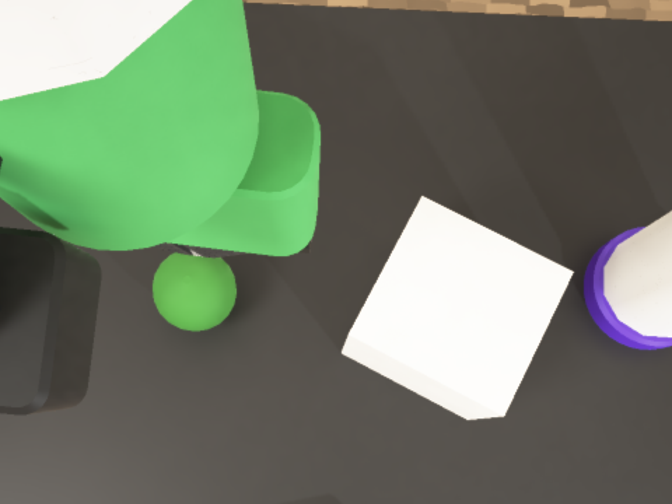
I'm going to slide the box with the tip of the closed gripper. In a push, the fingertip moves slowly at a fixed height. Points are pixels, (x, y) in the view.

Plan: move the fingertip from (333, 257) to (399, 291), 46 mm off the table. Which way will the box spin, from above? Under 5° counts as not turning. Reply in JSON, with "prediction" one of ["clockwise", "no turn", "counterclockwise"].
{"prediction": "no turn"}
